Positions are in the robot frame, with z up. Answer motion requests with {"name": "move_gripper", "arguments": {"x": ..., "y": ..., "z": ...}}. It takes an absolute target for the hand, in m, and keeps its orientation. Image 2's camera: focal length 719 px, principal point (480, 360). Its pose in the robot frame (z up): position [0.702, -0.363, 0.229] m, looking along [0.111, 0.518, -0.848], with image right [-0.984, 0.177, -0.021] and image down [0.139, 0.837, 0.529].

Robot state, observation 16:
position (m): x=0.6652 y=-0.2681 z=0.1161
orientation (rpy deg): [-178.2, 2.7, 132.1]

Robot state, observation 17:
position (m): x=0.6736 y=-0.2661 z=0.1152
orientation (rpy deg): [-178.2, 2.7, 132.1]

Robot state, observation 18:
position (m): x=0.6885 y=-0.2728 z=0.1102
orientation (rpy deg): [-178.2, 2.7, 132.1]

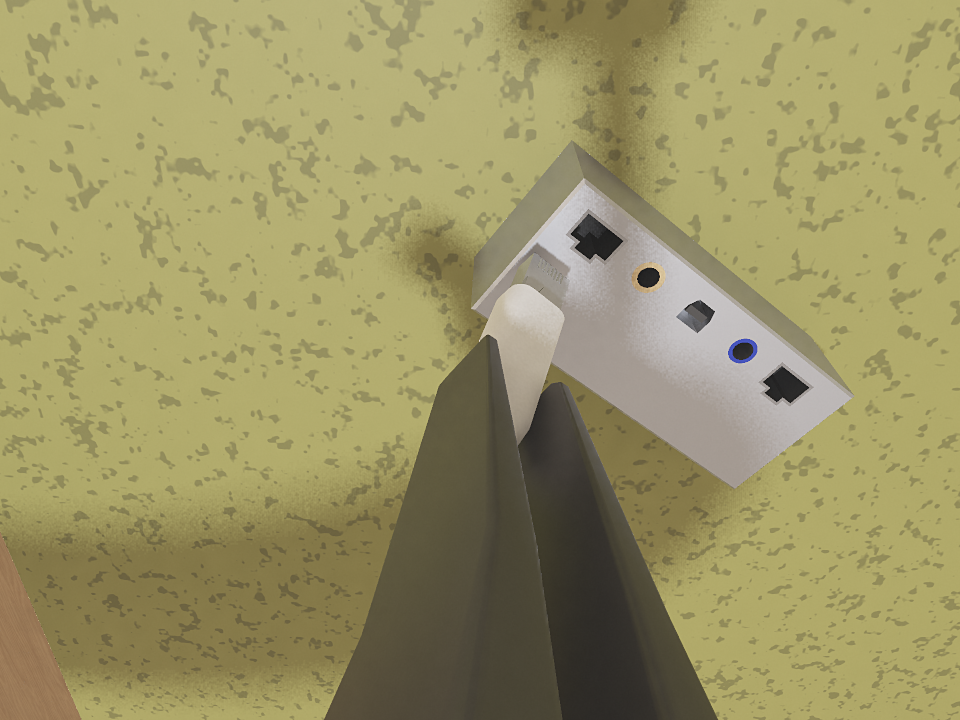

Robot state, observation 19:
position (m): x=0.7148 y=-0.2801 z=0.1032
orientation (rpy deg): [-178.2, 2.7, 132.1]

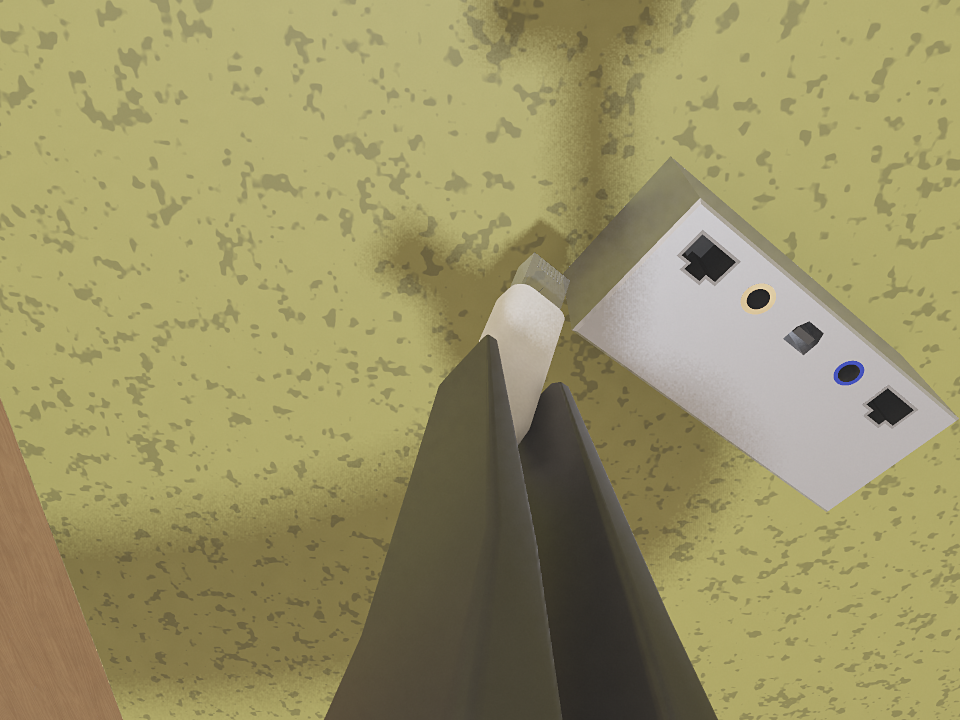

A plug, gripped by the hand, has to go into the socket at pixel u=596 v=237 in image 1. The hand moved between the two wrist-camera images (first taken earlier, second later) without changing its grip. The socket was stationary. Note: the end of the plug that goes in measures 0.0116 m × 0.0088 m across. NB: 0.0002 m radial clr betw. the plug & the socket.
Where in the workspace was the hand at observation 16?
x=0.6652 y=-0.2681 z=0.1161
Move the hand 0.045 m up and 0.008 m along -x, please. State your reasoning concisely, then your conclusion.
Now at x=0.7148 y=-0.2801 z=0.1032
Move by x=-0.0080 y=0.0000 z=0.0450
x: 0.7148 - 0.0080 = 0.7068
y: -0.2801 + 0.0000 = -0.2801
z: 0.1032 + 0.0450 = 0.1482
So: {"name": "move_gripper", "arguments": {"x": 0.7068, "y": -0.2801, "z": 0.1482}}
